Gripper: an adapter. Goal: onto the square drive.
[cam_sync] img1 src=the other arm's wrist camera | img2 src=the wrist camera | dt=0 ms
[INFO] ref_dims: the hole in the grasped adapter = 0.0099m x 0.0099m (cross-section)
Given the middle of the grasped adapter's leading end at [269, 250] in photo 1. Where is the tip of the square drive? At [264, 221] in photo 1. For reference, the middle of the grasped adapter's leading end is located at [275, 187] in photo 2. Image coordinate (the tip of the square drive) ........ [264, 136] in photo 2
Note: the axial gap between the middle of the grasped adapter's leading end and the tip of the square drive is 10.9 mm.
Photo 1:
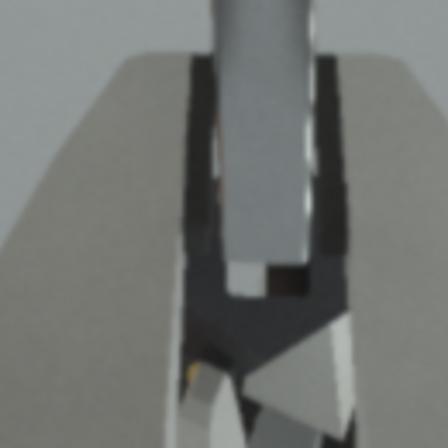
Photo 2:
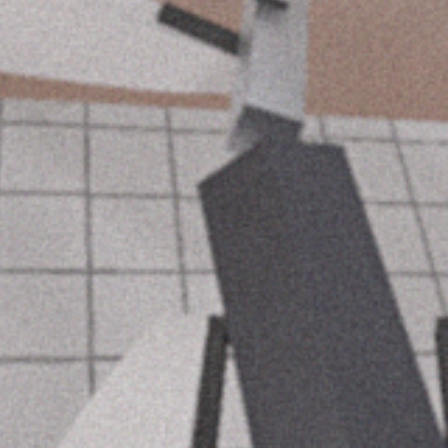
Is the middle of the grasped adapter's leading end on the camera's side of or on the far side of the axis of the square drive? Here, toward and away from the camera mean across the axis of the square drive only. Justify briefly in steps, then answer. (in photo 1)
Photo 1: leading end at [269, 250], square drive at [264, 221]
Photo 2: leading end at [275, 187], square drive at [264, 136]
Let g be the gap along the axis, d the offset away from photo 1's camera, and s the offset to the right in photo 1
s ≈ 0.5 mm
In photo 1 it looks 3.2 mm out along the axis: 0.46 g - 0.89 d = 3.2
In photo 2 it looks 6.8 mm out along the axis: 0.62 g + 0.22 d - 0.76 s = 6.8
Solving: g = 10.9 mm, d = 2.0 mm
=> far side
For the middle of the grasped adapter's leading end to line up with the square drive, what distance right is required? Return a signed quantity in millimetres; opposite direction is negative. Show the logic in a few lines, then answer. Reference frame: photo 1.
Leading end at [269, 250], square drive at [264, 221]
Gap along the axis ≈ 10.9 mm
Pushed straight on, it lands at [269, 203]
Its miss has a component of 4.5 px right
Scale that way ≈ 8.77 px/mm
Offset = 4.5 / 8.77 = 0.5 mm
=> -0.5
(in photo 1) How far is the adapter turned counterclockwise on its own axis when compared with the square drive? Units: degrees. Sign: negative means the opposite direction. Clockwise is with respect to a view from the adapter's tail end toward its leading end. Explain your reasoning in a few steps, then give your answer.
Across its leading end, its midline runs from [184, 247] to [353, 252]
Matched to the square drive, that would run from [184, 245] to [353, 254]
So it's rolled about 1° clockwise
=> -1
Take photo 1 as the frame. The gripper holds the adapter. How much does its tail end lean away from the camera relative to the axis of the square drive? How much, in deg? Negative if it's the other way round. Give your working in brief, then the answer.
Leading end at [269, 250]
30 mm back along its center line: [244, 280]
If it were straight, that would be at [269, 359]
The difference has a component of 72.7 px away from the camera
At about 7.58 px/mm, that's 72.7 / 7.58 = 9.6 mm
Its tail end leans asin(9.6 / 30) = 19° that way, so its leading end points towards the camera
=> 19
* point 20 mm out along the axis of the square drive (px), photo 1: [265, 303]
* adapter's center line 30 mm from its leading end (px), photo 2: [330, 388]
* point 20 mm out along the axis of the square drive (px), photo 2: [256, 231]
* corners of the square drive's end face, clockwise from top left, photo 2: [244, 102], [306, 122], [283, 169], [223, 150]
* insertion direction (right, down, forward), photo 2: [0.02, -0.51, 0.86]
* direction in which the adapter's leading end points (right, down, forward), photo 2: [-0.24, -0.67, 0.70]
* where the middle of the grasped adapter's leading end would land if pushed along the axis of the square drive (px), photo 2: [278, 138]
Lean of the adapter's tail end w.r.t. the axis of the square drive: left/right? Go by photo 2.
right
